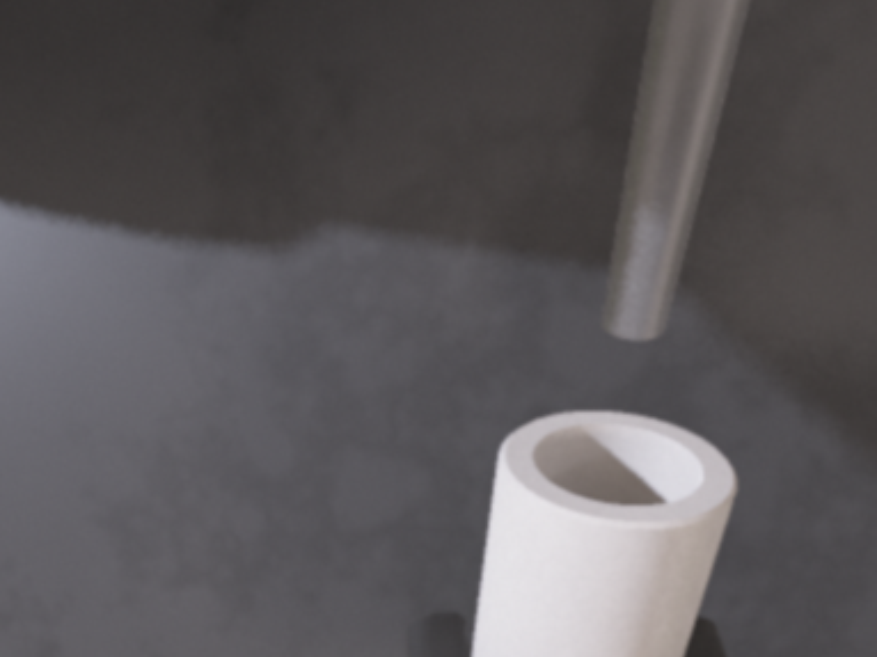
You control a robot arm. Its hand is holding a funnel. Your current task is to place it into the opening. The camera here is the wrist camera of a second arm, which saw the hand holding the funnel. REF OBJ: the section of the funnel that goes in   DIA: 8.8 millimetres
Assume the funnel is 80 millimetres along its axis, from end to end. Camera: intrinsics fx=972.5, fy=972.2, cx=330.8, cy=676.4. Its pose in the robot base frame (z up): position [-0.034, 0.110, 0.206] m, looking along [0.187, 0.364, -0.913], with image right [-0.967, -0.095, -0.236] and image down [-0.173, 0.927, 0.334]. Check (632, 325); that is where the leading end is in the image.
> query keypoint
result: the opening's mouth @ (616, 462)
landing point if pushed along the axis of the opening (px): (630, 334)
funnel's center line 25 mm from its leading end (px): (685, 73)

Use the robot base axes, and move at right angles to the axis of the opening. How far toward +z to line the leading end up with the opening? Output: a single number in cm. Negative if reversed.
2.89
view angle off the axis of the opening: 63°
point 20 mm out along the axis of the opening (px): (668, 230)

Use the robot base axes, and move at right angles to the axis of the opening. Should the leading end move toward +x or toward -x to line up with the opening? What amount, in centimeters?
+x, 0.04 cm
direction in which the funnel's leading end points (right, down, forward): [0.02, 0.70, 0.71]

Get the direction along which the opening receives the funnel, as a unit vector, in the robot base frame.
[0.00, 0.94, -0.35]

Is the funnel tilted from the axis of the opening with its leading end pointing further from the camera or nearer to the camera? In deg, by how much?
further, 4°

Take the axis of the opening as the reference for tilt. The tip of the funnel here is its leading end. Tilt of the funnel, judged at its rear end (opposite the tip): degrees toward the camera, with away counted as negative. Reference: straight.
4°

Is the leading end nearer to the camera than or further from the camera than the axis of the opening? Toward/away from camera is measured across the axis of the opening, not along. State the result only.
further

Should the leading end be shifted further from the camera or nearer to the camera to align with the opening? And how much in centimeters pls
nearer, 3.08 cm

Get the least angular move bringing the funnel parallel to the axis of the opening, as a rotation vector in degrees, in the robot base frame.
[4, 0, 0]
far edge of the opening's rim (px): (624, 425)
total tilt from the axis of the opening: 4°
